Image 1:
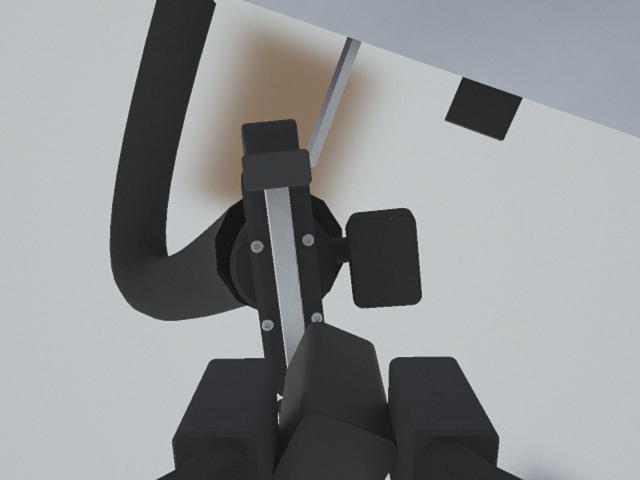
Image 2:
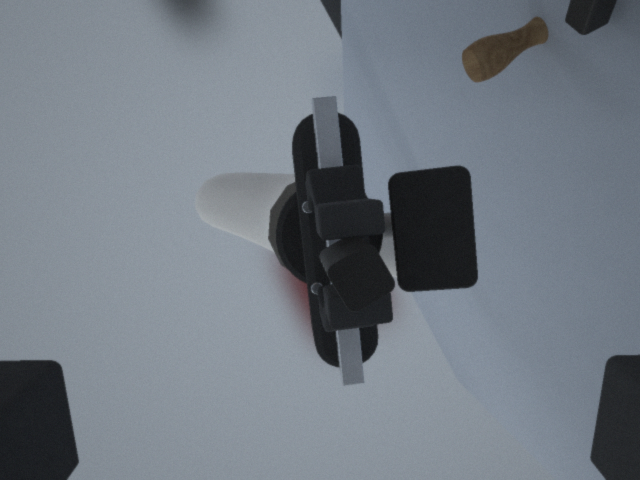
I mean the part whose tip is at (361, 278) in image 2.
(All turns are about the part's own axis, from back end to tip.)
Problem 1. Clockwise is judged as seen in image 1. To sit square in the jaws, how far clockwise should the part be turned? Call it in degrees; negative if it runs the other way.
-25
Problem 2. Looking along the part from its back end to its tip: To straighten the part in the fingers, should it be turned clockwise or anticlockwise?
Anticlockwise
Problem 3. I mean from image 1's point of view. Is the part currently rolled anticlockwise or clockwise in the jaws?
Clockwise
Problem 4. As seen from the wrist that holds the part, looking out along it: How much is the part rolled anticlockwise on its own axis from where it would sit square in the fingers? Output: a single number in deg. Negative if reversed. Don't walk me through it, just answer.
-25
